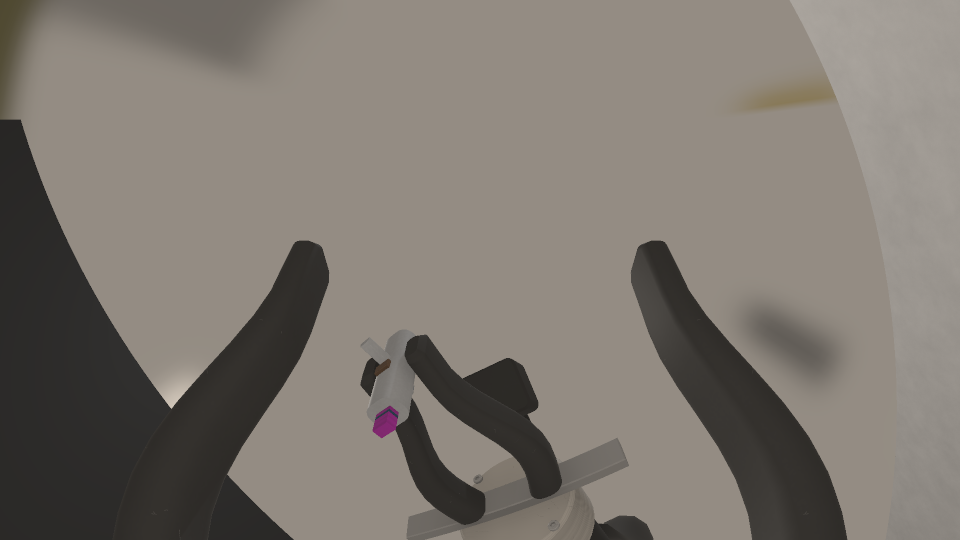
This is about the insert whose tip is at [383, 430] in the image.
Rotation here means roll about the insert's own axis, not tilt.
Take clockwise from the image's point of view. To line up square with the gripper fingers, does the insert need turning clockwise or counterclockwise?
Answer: Clockwise

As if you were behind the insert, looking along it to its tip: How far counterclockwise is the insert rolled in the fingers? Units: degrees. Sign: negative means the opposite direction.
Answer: -11

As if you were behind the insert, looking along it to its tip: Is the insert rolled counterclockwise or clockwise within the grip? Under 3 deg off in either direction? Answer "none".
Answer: Clockwise

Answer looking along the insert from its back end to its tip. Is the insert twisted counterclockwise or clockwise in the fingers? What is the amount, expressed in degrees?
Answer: Clockwise, 11 deg
